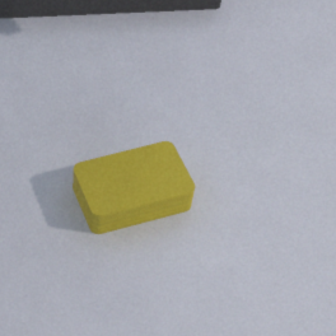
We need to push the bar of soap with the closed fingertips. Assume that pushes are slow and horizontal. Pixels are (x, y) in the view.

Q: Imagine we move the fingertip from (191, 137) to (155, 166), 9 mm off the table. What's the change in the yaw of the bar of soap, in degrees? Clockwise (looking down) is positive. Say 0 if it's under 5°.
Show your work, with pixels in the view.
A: In the view, it goes mostly left.
The center of mass is at (132, 187).
The push's line passes through the center of mass.
Pushing left, through the center of mass, slides it with almost no turn.
Answer: 0
